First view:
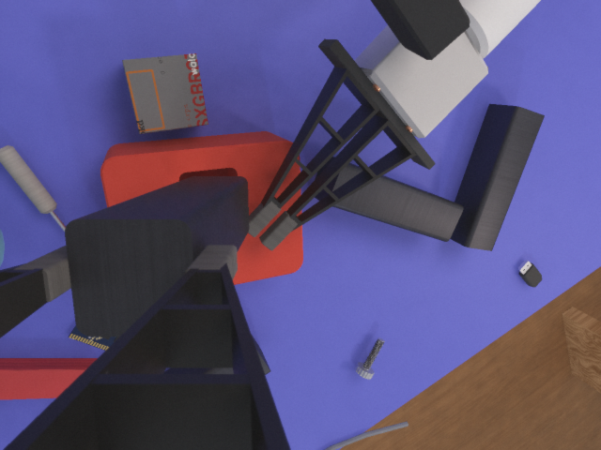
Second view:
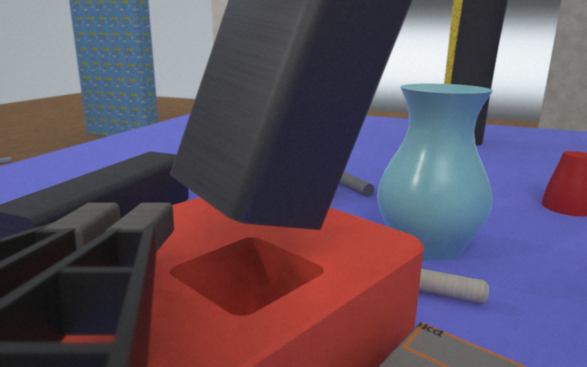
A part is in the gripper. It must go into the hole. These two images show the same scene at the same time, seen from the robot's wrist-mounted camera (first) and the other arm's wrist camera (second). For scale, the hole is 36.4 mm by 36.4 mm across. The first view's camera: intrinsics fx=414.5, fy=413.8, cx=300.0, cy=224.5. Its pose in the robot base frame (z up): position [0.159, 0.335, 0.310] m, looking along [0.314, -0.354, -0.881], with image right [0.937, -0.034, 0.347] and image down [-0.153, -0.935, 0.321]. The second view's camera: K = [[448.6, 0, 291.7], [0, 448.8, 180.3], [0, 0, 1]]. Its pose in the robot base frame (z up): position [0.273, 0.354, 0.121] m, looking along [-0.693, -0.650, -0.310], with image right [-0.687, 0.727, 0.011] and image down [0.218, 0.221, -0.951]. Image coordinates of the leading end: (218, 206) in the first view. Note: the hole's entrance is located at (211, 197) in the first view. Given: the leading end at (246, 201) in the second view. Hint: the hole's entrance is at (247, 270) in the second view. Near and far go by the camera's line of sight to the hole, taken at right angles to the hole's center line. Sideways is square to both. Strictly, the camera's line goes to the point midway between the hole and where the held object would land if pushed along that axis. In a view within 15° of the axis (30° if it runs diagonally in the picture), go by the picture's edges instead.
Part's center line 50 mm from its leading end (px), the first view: (197, 223)
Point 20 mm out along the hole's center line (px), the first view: (216, 206)
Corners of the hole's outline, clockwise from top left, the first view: (178, 173), (236, 166), (241, 220), (185, 228)
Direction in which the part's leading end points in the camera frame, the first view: [0.00, -0.21, 0.98]
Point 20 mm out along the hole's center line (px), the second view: (246, 210)
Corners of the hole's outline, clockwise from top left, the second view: (163, 270), (252, 235), (329, 269), (240, 320)
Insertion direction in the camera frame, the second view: [-0.01, 0.95, 0.31]
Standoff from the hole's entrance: 23.3 mm
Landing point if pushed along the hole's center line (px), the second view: (247, 272)
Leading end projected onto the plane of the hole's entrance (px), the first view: (212, 196)
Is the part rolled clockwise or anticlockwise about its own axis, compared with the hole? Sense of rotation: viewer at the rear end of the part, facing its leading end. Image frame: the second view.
Clockwise
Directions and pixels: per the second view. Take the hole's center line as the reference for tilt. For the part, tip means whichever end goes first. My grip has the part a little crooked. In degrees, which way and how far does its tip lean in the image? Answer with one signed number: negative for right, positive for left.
21°
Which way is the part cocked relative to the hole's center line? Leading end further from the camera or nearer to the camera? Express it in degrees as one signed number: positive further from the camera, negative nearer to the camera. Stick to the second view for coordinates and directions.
-6
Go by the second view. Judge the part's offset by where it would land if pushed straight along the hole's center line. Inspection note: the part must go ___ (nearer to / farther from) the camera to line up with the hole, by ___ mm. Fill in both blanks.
Farther from, 1.1 mm
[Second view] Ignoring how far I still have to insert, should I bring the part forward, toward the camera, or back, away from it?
I should bring it back.
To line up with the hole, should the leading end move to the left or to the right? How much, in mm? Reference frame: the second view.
Left, 0.2 mm
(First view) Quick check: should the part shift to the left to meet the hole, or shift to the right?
It should shift to the left.
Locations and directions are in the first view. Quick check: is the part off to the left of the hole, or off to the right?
It's off to the right.
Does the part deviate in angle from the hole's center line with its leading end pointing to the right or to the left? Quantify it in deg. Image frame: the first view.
Right, 14°
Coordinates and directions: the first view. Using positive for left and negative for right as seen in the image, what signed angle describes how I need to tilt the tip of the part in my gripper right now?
14°
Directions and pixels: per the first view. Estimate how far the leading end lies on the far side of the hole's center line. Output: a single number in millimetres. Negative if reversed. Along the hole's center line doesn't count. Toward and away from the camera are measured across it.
-0.6
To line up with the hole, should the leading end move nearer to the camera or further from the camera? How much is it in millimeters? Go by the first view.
Further, 0.6 mm
